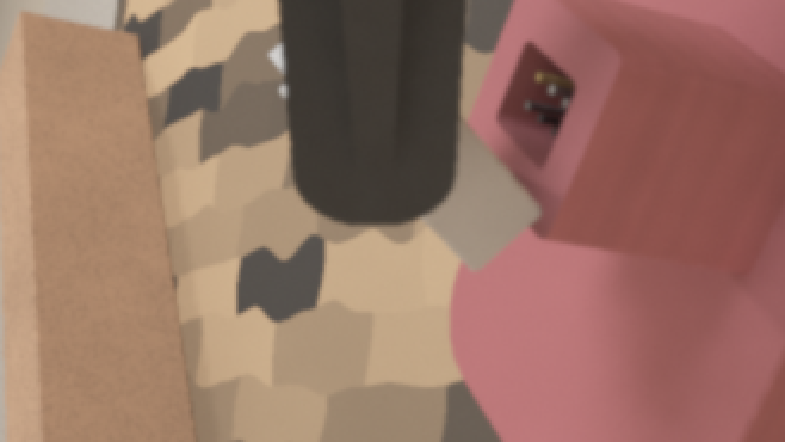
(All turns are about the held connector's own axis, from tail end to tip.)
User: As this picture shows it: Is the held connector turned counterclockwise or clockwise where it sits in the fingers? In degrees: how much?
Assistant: Counterclockwise, 27 degrees
